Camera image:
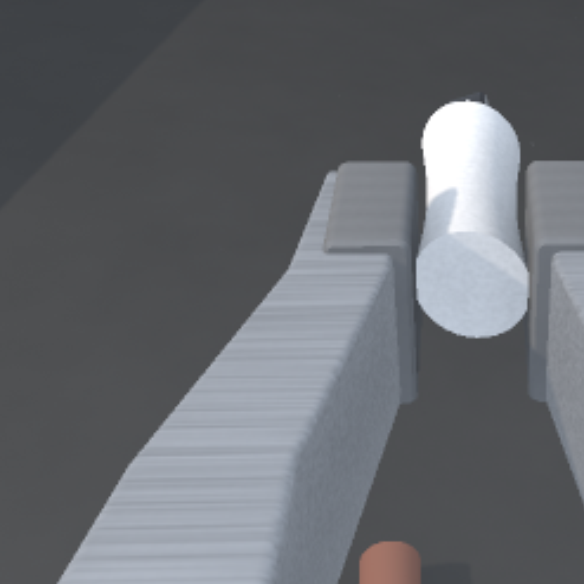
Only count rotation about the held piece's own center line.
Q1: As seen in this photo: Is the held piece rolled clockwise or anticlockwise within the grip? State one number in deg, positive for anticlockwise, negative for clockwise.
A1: 19
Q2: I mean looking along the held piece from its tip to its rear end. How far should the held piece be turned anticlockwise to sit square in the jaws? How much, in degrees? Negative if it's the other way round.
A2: 19
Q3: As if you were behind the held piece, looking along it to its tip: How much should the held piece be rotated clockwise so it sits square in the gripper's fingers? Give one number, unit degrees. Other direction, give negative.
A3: 19
